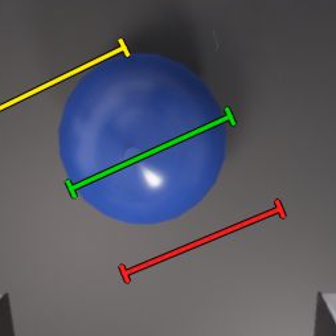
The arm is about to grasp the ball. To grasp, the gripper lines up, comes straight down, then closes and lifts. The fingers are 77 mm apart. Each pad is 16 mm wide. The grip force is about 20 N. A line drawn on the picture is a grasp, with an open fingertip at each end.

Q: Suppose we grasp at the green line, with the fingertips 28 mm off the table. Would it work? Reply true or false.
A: true
